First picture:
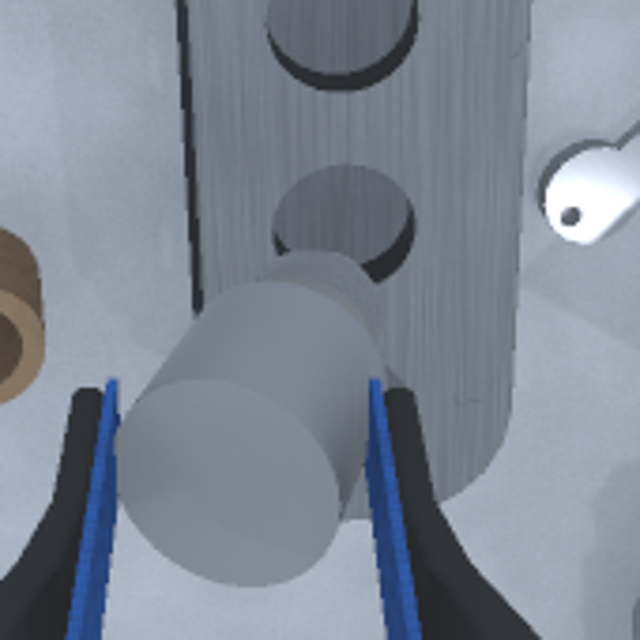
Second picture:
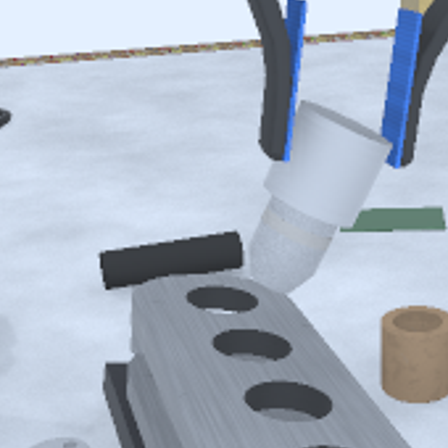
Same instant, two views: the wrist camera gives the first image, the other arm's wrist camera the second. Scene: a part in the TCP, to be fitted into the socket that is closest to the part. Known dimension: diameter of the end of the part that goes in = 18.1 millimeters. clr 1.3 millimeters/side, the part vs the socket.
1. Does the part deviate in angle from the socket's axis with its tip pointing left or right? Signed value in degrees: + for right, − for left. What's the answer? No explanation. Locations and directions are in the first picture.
18.4
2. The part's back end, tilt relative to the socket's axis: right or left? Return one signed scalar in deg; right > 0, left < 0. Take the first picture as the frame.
-18.4
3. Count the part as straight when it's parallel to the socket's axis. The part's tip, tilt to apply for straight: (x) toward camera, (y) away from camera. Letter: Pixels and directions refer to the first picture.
x
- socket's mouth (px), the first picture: [343, 229]
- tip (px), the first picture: [331, 290]
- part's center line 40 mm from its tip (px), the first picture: [235, 463]
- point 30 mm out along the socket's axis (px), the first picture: [365, 343]
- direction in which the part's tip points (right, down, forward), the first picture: [0.31, -0.32, 0.89]
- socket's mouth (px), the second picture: [252, 344]
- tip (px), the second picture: [270, 282]
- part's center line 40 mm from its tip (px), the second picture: [339, 138]
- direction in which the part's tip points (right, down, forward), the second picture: [-0.42, 0.86, 0.29]
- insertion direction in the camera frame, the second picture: [-0.11, 0.92, 0.37]
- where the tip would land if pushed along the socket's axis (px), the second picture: [263, 344]
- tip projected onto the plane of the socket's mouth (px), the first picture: [322, 230]
